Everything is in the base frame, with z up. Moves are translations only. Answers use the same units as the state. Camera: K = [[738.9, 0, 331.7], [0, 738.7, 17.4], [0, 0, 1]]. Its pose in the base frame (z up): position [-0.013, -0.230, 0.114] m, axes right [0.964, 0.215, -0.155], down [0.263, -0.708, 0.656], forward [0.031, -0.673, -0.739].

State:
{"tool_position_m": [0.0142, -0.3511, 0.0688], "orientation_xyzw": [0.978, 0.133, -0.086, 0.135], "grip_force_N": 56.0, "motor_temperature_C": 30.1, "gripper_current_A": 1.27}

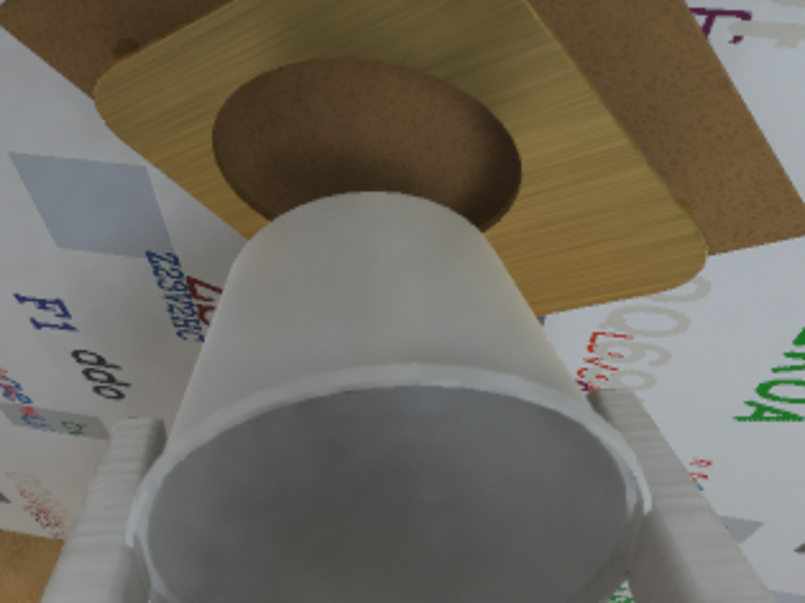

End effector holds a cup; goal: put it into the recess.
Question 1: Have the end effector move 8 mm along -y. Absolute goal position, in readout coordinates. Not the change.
[0.0142, -0.3591, 0.0688]
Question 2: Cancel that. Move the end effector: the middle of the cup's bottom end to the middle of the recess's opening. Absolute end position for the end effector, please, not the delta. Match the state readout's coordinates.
[0.0094, -0.3467, 0.0438]
